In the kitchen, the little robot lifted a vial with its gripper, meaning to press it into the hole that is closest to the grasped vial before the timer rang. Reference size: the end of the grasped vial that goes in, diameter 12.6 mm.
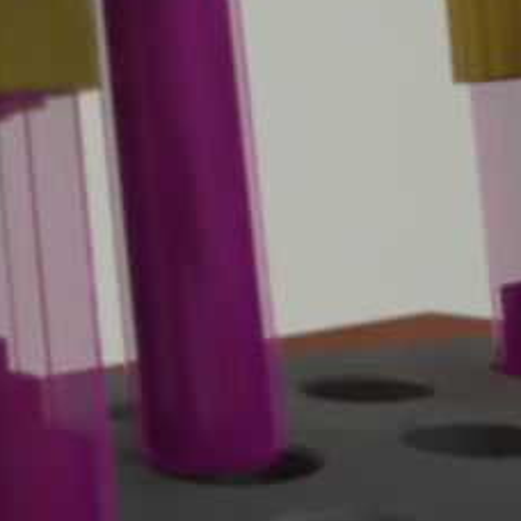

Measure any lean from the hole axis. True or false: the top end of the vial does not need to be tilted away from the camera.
True
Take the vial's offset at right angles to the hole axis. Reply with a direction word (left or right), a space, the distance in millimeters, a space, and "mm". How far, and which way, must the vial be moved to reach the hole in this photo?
right 2.1 mm
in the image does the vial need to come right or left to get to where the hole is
right
